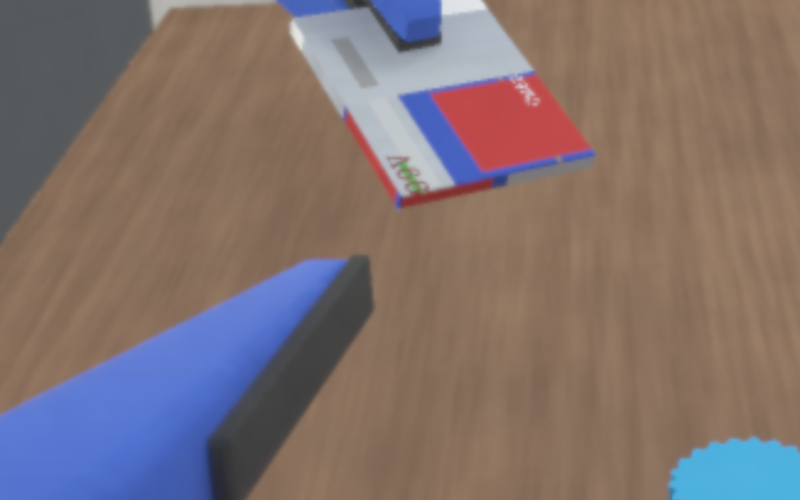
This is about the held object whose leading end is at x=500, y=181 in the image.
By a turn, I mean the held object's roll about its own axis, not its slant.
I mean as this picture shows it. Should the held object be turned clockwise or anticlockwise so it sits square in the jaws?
Anticlockwise
